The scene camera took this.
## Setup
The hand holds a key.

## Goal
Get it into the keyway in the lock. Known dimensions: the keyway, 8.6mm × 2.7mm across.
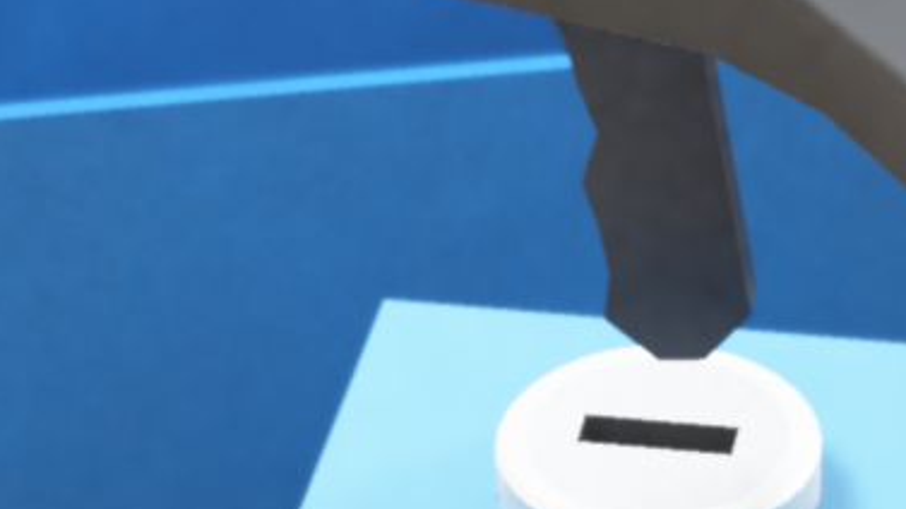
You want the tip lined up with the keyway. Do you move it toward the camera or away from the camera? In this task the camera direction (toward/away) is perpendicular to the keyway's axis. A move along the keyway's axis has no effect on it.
away

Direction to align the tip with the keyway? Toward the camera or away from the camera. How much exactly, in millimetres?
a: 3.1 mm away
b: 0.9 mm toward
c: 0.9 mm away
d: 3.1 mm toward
c

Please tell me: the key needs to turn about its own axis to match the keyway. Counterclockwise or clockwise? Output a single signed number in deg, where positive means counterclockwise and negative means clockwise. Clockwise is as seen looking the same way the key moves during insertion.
-1

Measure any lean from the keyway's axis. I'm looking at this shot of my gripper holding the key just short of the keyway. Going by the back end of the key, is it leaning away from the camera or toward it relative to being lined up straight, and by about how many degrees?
Toward the camera, 4°

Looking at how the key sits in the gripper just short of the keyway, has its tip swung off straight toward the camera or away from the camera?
Its tip has swung 4° away from the camera.

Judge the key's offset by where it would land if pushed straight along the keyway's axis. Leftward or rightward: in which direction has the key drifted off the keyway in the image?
Rightward

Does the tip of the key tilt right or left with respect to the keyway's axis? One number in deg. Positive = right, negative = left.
+8

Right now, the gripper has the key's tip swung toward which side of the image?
Right
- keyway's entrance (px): (658, 435)
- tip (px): (685, 346)
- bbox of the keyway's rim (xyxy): [575, 414, 740, 456]
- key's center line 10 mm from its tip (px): (656, 199)
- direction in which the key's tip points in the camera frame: [0.12, 0.81, 0.57]
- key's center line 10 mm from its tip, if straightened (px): (682, 189)
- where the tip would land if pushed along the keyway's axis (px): (687, 444)
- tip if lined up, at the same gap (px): (655, 336)
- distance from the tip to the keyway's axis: 1.8 mm
